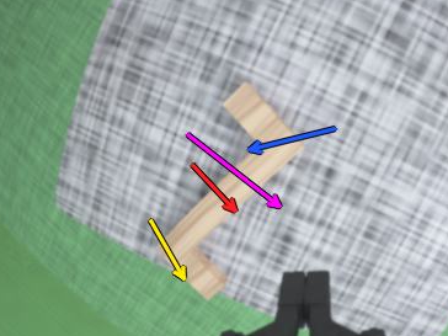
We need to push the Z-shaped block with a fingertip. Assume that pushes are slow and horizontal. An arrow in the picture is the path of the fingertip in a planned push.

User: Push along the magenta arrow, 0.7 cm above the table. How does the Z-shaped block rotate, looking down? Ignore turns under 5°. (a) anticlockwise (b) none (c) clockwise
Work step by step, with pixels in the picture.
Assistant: The push goes from [188, 135] to [279, 206].
In the picture, it goes mostly right.
The center of mass is at [223, 199].
The push's line passes above the center of mass.
Pushing right, above the center of mass, turns it clockwise.
Answer: c
